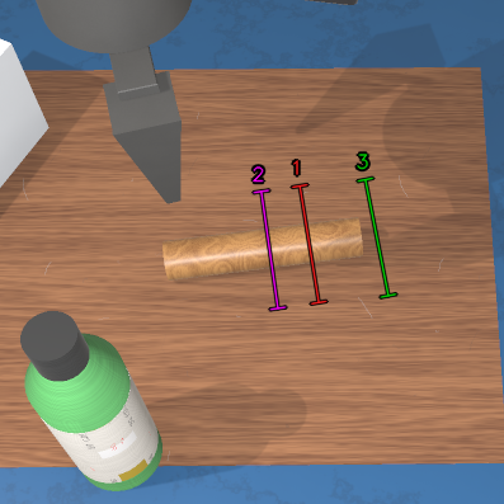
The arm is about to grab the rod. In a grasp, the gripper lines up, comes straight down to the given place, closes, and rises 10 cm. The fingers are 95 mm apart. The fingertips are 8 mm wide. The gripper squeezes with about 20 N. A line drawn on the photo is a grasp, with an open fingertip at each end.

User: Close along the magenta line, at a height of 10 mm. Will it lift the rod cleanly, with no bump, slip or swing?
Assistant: Yes
